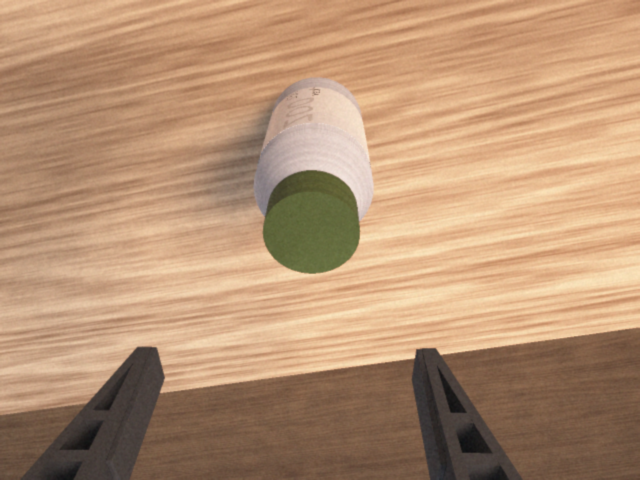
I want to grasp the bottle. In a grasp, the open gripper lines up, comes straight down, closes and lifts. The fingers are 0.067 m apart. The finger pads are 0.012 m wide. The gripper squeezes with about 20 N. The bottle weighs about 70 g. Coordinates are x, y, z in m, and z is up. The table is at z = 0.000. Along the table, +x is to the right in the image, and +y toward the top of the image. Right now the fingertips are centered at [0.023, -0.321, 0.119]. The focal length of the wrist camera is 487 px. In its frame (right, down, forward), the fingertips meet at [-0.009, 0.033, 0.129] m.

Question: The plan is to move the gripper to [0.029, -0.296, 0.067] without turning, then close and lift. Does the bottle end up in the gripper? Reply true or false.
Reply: true

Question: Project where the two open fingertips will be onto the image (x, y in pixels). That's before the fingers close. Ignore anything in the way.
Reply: [207, 187] and [414, 187]
